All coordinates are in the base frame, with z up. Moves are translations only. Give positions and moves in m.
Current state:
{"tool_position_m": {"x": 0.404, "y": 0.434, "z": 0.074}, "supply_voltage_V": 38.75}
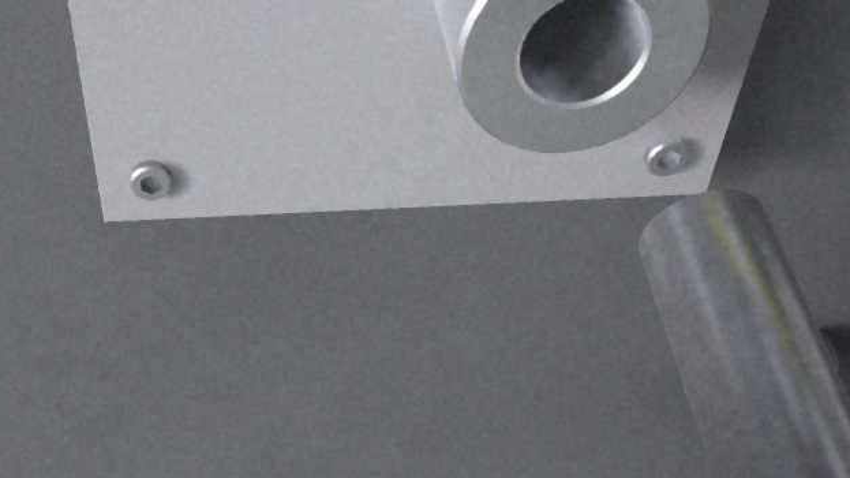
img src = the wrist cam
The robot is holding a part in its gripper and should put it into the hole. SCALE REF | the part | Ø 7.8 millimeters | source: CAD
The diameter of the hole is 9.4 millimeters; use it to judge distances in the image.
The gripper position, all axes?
{"x": 0.404, "y": 0.434, "z": 0.074}
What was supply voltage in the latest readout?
38.75 V
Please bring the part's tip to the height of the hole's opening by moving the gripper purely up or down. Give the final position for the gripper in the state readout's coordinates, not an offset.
{"x": 0.404, "y": 0.434, "z": 0.053}
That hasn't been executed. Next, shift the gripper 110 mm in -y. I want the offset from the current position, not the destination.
{"x": 0.000, "y": -0.110, "z": 0.000}
